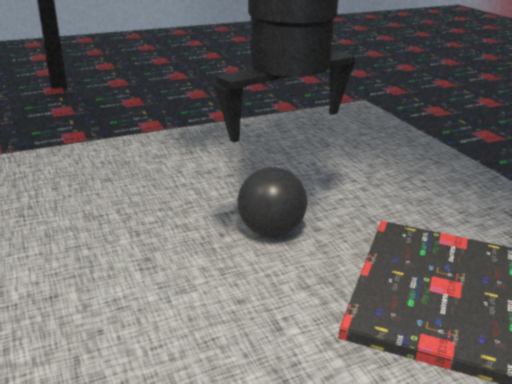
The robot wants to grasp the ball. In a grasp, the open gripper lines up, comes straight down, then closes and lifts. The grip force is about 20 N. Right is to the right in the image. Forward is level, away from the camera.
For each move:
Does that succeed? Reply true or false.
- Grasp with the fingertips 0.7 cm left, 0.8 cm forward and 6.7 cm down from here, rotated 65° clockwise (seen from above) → true
